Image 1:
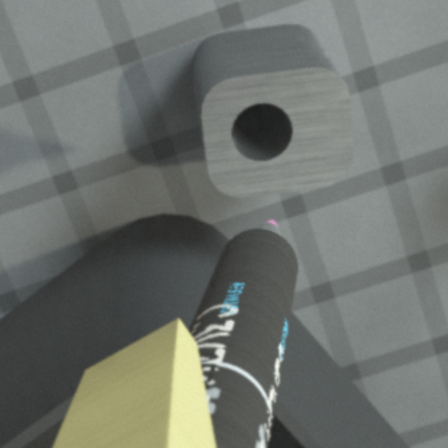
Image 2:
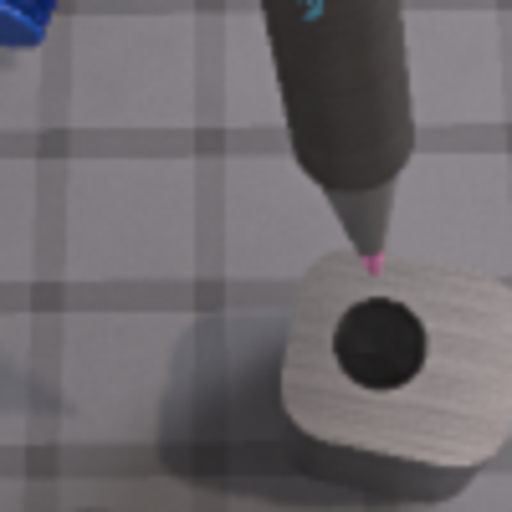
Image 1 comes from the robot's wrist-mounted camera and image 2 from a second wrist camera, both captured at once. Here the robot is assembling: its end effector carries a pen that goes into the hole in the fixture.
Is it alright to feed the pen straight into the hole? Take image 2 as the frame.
No. Swing the pen's rear end 7.4° to the right and 12.7° toward the bottom of the picture, pivoting on its leading end. Move the pen 3.1 mm to the right and 1.1 mm toward the top of the picture. Then slide it straight in.
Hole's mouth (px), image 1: (262, 132)
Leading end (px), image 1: (271, 223)
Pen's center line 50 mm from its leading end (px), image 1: (241, 324)
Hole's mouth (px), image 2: (380, 343)
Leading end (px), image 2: (374, 272)
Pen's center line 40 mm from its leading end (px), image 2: (338, 44)
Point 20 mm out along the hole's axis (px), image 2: (392, 304)
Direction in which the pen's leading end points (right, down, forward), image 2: [0.13, 0.56, 0.82]
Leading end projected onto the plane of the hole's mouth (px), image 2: (355, 352)
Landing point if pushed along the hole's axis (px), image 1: (248, 142)
